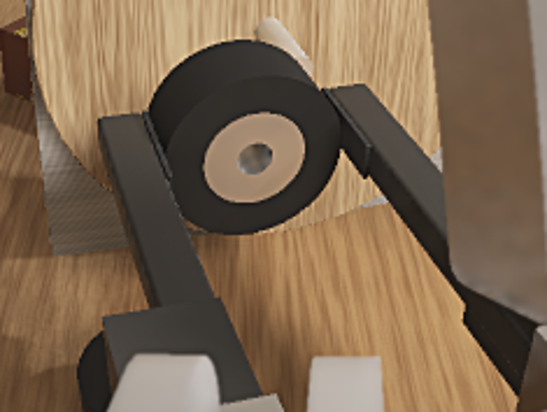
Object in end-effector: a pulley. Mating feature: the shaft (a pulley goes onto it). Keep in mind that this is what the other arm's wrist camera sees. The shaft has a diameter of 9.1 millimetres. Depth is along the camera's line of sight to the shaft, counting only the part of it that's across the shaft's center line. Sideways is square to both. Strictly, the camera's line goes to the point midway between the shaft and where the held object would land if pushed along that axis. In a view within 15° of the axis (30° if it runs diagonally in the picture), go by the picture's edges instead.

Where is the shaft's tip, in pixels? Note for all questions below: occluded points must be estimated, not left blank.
(298, 70)
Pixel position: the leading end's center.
(230, 117)
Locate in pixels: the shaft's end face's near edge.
(291, 59)
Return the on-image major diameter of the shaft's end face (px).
31 px
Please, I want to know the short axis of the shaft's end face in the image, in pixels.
26 px
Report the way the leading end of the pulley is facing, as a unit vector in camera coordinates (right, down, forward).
[-0.37, -0.40, 0.84]
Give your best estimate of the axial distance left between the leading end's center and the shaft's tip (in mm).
22.0 mm
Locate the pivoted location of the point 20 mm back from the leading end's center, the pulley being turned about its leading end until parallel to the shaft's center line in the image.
(251, 156)
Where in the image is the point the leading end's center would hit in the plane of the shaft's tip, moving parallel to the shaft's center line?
(209, 80)
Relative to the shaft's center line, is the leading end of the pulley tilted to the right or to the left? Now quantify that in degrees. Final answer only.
Left, 1 degree
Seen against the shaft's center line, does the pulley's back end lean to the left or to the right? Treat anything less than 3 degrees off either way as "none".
none
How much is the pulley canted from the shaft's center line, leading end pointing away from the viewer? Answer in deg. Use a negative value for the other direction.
-2
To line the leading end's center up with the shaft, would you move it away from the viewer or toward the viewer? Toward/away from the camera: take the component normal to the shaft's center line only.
Away
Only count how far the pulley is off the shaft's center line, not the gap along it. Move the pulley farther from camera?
Yes
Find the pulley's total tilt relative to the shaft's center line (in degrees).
2 degrees
